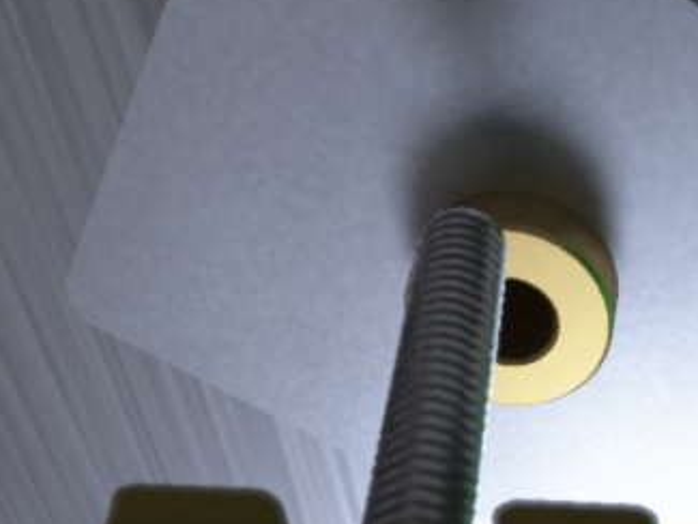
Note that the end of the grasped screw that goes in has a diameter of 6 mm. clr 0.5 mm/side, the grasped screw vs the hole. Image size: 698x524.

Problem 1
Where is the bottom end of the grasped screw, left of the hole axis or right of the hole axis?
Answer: left
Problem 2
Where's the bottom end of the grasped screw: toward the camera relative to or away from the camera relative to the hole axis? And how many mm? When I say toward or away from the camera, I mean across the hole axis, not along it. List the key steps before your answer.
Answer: Tip at (464, 245), hole at (508, 322)
Gap along the axis ≈ 3.6 mm
Pushed straight in, it lands at (471, 218)
Its miss has a component of 90.4 px toward the camera
Scale that way ≈ 12.29 px/mm
Offset = 90.4 / 12.29 = 7.4 mm
Answer: toward, 7.4 mm
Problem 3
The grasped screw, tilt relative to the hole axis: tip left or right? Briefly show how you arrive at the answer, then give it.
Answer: Tip at (464, 245)
20 mm back along its center line: (434, 429)
If it were straight, that would be at (413, 429)
The difference has a component of 20.3 px right
At about 17.87 px/mm, that's 20.3 / 17.87 = 1.1 mm
Its tail end leans asin(1.1 / 20) = 3° that way, so its tip points left
Answer: left
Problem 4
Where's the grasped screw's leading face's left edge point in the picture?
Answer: (421, 235)
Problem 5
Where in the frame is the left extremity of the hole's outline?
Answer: (462, 309)
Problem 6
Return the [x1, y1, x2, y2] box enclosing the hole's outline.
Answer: [461, 280, 554, 362]
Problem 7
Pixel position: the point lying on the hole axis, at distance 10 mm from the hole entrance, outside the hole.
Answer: (490, 404)
